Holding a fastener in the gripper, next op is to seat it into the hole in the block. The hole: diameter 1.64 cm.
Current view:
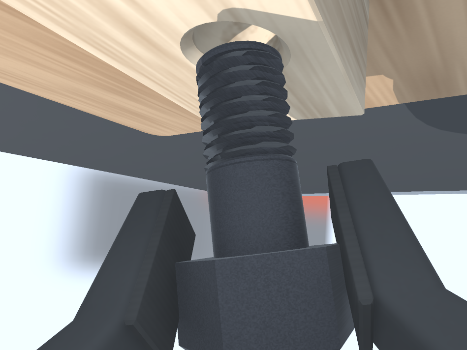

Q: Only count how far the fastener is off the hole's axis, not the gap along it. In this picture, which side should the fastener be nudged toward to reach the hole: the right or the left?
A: It should be nudged toward the left.

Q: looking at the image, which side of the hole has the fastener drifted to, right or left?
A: right

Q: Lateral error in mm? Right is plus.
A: 1 mm

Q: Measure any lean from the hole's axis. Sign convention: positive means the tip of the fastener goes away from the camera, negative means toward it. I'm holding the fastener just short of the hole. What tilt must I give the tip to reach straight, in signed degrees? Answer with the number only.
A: -3

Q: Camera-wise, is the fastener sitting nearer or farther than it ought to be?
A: nearer

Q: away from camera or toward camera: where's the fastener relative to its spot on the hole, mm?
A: toward camera, 2 mm

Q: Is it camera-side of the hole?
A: Yes.

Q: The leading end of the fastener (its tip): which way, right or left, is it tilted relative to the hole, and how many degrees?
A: Left, 11°

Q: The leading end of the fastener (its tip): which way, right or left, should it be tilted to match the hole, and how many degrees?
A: Right, 11°

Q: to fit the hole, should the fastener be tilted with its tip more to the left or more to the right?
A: right
